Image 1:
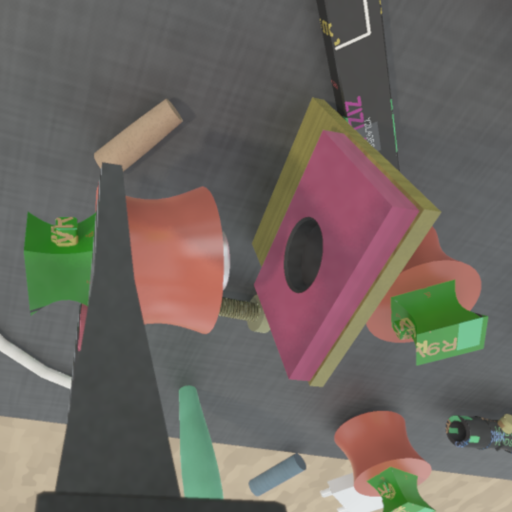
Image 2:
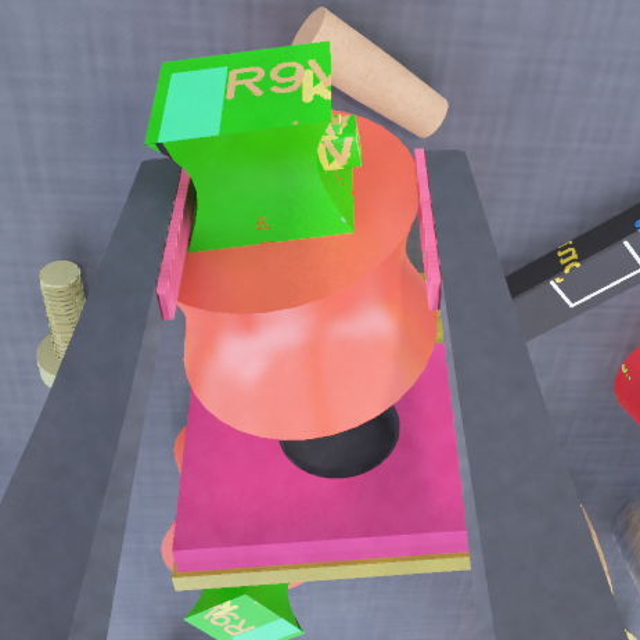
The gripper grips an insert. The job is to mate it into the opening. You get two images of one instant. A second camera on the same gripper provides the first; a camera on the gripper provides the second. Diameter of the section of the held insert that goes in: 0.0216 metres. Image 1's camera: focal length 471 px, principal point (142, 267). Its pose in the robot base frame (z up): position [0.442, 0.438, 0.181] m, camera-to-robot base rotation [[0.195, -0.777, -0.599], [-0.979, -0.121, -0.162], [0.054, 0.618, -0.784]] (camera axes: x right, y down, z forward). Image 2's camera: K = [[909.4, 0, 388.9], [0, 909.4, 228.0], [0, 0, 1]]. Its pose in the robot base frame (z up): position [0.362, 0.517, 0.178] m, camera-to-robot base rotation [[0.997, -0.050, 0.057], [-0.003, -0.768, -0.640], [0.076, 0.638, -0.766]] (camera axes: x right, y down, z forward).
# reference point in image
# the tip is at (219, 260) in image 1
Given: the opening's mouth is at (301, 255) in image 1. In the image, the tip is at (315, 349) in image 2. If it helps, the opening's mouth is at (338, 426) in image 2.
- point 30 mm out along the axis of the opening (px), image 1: (217, 243)
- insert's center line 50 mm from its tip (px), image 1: (64, 263)
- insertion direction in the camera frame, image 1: [0.98, 0.12, 0.16]
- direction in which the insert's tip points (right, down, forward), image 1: [0.99, -0.02, 0.15]
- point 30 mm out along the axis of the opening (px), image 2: (333, 329)
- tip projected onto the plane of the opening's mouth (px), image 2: (323, 444)
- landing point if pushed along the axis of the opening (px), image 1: (301, 270)

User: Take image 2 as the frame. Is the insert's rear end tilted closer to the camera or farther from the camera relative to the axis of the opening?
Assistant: closer

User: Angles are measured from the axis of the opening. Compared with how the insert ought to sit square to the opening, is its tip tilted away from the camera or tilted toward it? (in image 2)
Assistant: Away from the camera

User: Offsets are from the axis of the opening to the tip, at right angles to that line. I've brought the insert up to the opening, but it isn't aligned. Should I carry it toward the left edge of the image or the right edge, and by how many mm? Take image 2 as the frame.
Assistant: The right edge, 3.5 mm

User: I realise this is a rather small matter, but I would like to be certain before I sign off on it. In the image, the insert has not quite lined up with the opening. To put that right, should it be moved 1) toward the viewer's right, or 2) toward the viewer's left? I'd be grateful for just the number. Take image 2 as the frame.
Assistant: 1

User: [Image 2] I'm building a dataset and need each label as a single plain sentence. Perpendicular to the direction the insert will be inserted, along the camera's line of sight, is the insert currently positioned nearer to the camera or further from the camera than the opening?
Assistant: It is positioned nearer to the camera.

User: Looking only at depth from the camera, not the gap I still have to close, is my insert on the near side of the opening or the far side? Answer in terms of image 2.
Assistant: It's on the near side.
